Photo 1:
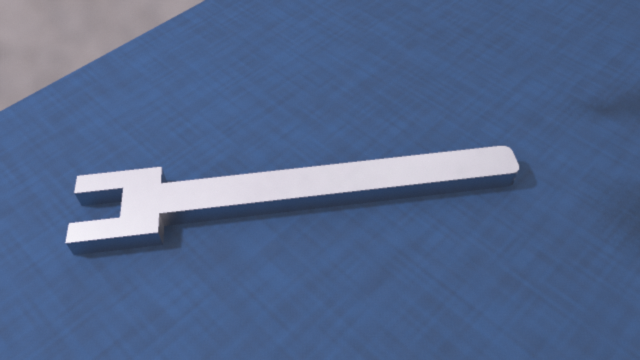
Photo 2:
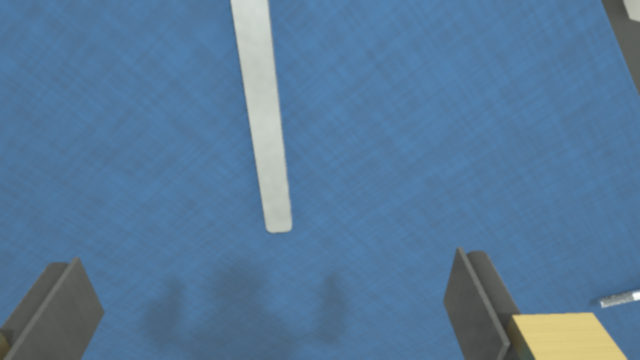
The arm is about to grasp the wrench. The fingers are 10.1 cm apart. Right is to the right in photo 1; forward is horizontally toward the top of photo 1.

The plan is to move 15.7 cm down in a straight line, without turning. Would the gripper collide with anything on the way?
Yes.
